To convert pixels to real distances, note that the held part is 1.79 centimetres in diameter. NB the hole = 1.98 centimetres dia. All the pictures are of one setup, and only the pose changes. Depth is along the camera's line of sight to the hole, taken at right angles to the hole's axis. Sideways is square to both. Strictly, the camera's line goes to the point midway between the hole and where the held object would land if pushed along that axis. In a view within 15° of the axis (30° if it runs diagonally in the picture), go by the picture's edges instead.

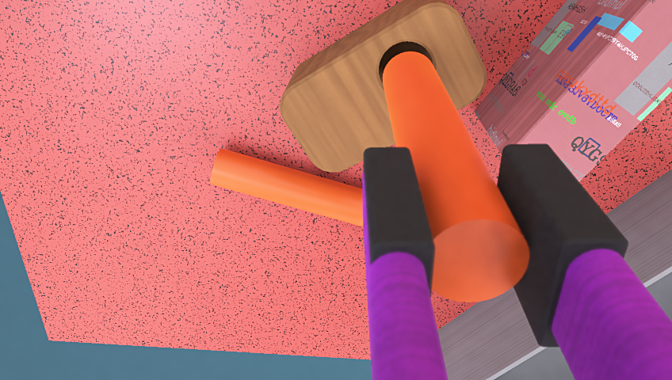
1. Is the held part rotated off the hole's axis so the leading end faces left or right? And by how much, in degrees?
Left, 2 degrees
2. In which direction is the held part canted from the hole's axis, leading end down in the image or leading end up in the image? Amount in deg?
Up, 3 degrees
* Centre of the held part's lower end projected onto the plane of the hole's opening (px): (406, 69)
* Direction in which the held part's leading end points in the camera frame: [0.01, -0.51, 0.86]

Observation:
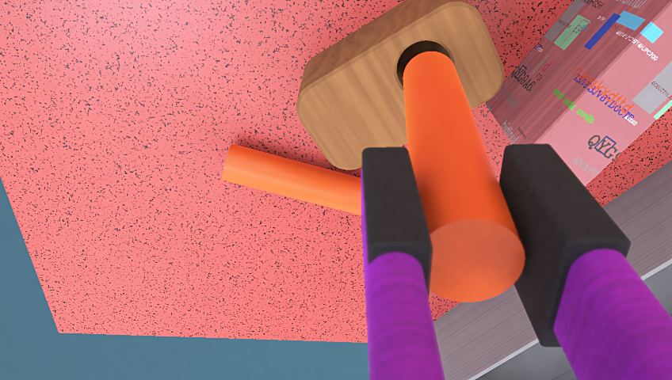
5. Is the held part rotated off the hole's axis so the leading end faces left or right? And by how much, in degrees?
Right, 4 degrees
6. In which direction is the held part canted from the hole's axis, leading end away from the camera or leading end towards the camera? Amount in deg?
Away, 2 degrees
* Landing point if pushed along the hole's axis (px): (424, 67)
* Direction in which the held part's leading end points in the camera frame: [0.09, -0.51, 0.85]

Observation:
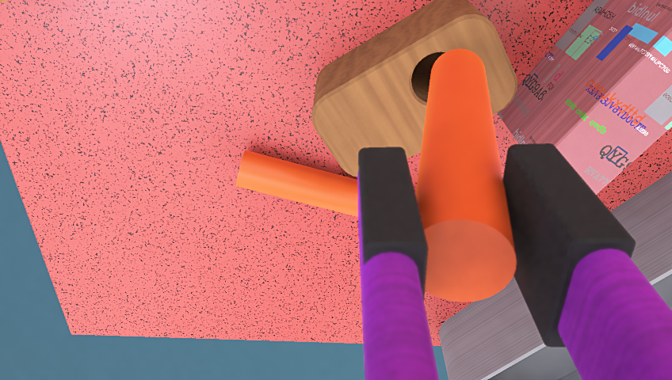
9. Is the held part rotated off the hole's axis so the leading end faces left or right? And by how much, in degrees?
Right, 9 degrees
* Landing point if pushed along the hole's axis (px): (450, 63)
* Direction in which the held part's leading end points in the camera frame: [0.20, -0.52, 0.83]

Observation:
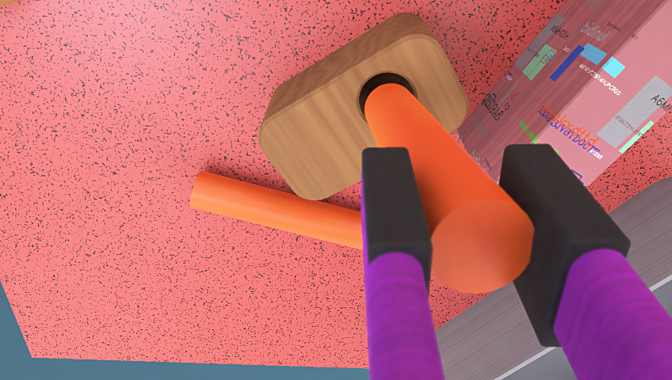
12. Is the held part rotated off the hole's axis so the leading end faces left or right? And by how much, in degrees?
Left, 6 degrees
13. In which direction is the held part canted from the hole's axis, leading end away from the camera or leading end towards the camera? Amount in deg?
Away, 6 degrees
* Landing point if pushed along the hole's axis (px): (389, 105)
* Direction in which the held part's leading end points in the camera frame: [-0.05, -0.39, 0.92]

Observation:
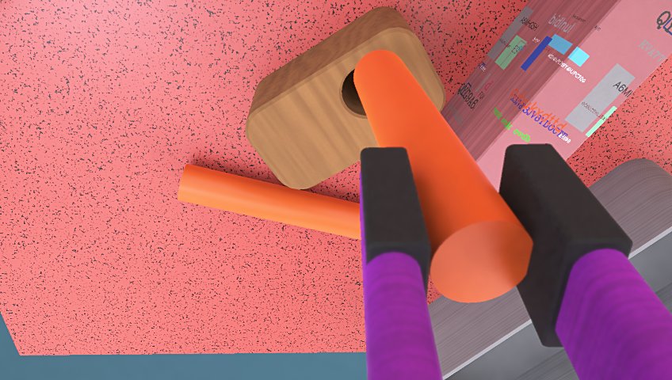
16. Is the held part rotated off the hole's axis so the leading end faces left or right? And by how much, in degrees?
Left, 3 degrees
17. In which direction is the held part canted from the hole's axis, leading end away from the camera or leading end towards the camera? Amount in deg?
Towards, 1 degree
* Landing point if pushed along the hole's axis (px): (375, 65)
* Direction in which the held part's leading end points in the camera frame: [-0.10, -0.52, 0.85]

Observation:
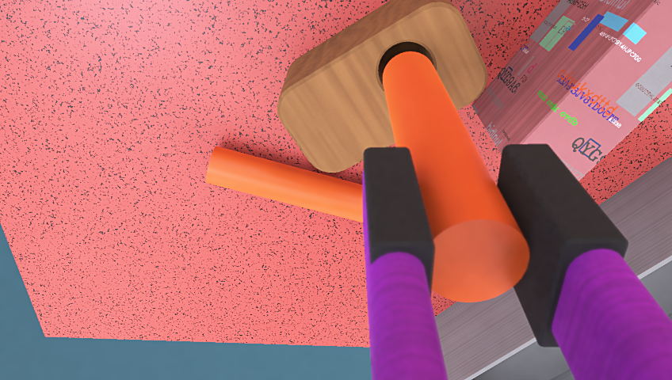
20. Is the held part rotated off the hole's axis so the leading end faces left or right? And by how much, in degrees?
0 degrees
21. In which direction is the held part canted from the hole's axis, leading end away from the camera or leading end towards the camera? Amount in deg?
0 degrees
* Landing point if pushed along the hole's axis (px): (406, 70)
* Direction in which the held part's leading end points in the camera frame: [0.01, -0.51, 0.86]

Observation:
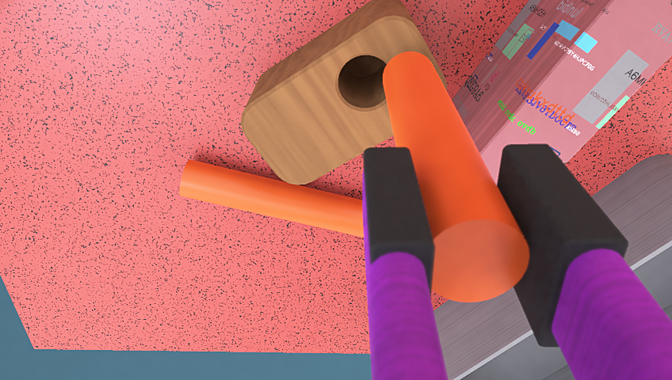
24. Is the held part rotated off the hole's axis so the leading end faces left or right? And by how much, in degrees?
0 degrees
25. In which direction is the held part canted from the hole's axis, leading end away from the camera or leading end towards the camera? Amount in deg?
0 degrees
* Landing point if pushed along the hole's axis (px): (406, 71)
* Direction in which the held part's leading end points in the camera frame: [0.01, -0.51, 0.86]

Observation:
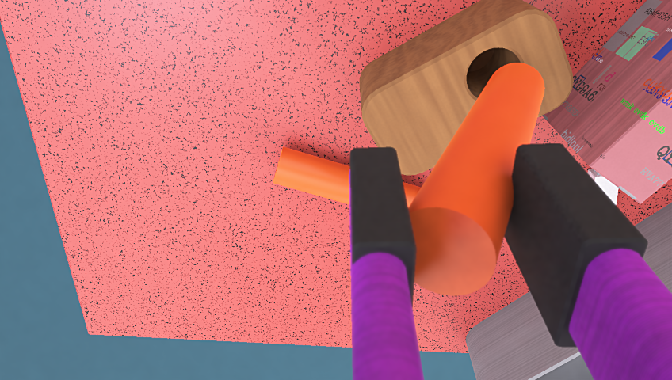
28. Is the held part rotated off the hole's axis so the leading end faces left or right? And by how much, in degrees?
Right, 24 degrees
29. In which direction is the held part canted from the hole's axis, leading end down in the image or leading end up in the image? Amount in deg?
Down, 1 degree
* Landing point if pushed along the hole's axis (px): (501, 74)
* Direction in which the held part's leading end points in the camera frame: [0.42, -0.45, 0.79]
